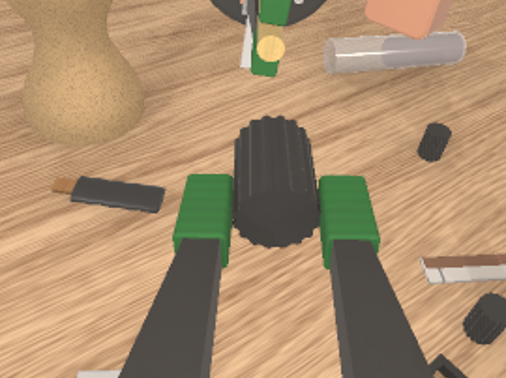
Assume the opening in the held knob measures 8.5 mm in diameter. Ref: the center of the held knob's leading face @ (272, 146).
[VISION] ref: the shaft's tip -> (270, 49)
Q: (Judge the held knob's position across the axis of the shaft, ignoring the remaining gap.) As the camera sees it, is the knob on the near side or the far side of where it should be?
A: the far side
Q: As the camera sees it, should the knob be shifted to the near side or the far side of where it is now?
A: the near side
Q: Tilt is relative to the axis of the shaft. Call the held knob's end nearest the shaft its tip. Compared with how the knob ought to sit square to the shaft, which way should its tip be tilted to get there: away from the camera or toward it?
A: Away from the camera
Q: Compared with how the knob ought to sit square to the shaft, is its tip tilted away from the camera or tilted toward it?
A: Toward it
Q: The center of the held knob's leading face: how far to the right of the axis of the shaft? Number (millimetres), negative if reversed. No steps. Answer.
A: 0
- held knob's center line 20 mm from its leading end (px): (276, 210)
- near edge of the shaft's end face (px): (270, 35)
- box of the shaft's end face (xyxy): [257, 35, 284, 61]
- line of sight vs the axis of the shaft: 23.7°
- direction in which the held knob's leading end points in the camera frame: [-0.04, -0.67, 0.74]
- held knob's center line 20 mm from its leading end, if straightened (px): (273, 205)
